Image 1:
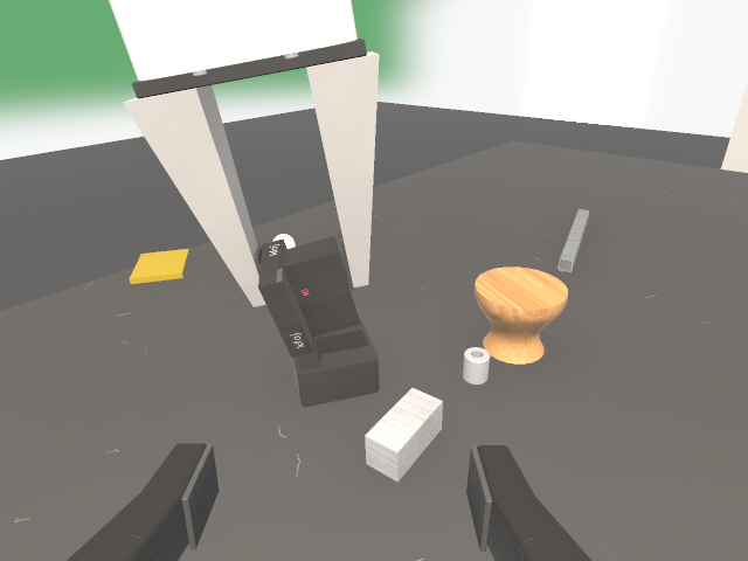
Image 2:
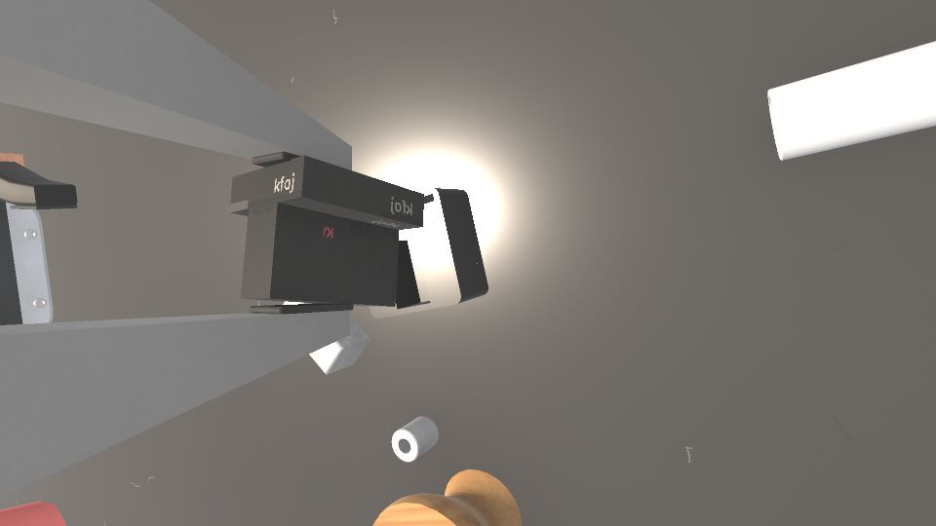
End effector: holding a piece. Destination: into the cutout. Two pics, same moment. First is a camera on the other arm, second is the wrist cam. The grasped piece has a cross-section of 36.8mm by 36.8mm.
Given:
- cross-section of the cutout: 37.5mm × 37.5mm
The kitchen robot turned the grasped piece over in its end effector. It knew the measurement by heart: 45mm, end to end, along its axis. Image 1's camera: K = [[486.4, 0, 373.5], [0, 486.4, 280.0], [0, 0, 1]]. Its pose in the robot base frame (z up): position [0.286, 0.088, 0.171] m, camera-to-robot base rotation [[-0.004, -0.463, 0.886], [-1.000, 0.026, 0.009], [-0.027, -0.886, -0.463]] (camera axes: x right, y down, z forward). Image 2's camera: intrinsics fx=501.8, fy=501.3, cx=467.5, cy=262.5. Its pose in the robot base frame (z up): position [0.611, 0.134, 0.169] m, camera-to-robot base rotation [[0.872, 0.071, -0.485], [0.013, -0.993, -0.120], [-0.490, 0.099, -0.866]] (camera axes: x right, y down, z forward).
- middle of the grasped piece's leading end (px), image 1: (325, 324)
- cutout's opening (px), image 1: (331, 343)
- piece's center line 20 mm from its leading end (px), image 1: (314, 295)
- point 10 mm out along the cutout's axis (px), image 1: (329, 328)
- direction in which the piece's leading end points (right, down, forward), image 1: [0.22, 0.77, 0.59]
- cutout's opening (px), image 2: (402, 256)
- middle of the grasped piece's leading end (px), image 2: (383, 253)
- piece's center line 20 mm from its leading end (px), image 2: (335, 244)
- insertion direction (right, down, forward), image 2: [0.49, -0.10, 0.87]
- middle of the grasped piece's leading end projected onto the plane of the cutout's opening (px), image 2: (404, 250)
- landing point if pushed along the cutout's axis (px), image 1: (327, 343)

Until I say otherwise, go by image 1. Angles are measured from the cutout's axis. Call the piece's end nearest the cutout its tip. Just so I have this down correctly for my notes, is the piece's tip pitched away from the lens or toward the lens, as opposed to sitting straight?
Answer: Away

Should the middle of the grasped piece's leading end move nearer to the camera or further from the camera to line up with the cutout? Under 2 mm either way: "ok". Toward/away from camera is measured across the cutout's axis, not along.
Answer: ok

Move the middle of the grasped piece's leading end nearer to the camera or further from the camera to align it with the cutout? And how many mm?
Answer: 1.0 mm nearer

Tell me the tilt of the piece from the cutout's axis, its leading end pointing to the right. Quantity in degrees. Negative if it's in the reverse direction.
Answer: 13

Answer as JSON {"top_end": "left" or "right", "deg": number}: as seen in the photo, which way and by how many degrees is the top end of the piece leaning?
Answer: {"top_end": "left", "deg": 13}

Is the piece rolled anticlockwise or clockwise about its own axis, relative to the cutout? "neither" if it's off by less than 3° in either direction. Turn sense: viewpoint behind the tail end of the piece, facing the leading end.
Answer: clockwise

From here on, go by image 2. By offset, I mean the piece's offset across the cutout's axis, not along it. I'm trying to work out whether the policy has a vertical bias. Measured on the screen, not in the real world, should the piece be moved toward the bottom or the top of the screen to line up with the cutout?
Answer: Bottom

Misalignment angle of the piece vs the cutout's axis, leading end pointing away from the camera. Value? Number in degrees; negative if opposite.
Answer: -8

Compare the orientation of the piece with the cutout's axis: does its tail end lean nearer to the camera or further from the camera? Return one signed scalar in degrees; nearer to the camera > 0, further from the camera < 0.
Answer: -8
